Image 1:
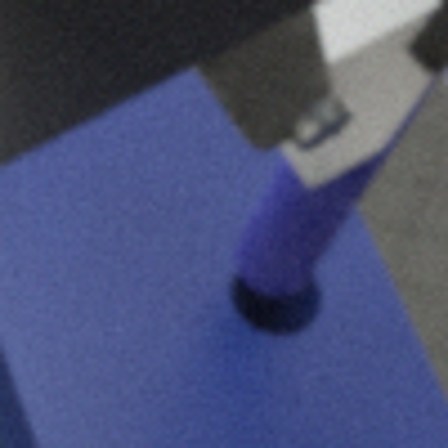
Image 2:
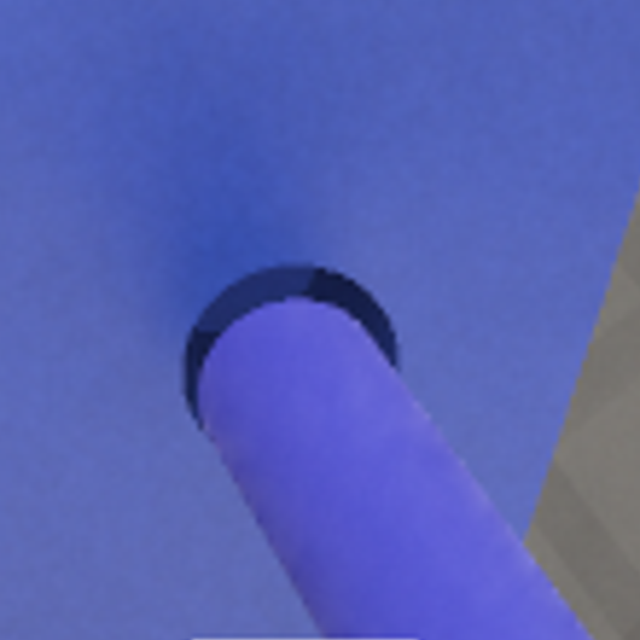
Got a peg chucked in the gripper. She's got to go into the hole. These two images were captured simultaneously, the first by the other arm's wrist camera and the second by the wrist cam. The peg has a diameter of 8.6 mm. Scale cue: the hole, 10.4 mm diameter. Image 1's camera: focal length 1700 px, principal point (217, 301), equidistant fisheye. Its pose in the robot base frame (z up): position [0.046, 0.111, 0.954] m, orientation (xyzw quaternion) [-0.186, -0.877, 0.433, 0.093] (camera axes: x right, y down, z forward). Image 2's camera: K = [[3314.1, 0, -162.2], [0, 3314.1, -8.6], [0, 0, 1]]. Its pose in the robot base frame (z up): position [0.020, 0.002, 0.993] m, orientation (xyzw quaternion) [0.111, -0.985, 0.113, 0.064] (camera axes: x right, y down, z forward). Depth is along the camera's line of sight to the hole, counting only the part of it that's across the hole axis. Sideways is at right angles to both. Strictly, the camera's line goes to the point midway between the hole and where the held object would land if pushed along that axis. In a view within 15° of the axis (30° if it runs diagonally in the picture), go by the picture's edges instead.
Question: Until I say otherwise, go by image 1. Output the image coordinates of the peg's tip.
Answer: (272, 260)

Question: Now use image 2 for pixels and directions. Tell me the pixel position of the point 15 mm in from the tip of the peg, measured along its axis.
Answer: (381, 530)

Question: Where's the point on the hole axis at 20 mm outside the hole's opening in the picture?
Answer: (375, 535)

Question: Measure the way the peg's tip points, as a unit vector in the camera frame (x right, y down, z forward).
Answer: [-0.12, -0.27, 0.95]

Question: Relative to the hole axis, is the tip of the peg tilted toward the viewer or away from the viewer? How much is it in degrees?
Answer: 3.9 degrees toward

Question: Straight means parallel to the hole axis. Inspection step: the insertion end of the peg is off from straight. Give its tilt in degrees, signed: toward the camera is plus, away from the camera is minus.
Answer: 3.9°

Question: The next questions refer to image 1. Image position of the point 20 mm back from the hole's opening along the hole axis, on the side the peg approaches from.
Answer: (319, 201)

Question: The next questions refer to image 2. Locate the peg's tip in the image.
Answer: (290, 388)

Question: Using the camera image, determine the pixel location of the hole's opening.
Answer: (290, 368)

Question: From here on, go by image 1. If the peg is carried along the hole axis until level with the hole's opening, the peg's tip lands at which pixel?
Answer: (259, 289)

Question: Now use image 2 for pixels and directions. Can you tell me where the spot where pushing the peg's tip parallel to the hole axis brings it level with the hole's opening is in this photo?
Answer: (265, 339)

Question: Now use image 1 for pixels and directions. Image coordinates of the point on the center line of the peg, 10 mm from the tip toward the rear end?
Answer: (301, 212)

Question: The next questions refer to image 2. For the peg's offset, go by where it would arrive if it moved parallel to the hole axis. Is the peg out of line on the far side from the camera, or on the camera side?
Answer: On the camera side, 1.9 mm.

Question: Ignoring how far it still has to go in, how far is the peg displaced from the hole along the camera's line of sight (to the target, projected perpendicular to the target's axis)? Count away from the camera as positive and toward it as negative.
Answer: -1.9 mm

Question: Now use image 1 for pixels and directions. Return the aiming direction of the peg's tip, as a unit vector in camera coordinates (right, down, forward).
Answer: [-0.27, 0.47, 0.84]

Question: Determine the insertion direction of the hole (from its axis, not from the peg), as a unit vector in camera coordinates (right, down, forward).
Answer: [-0.18, 0.46, 0.87]

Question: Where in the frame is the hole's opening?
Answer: (276, 294)

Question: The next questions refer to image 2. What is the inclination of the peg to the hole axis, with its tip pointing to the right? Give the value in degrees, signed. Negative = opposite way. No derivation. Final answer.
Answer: -2.9

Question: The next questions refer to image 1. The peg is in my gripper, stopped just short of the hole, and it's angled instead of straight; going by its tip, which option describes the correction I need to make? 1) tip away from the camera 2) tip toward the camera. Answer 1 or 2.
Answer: 1

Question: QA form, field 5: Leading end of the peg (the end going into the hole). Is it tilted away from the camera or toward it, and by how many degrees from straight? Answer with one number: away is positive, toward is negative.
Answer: -2.6°

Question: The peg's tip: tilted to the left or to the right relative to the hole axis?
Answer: left
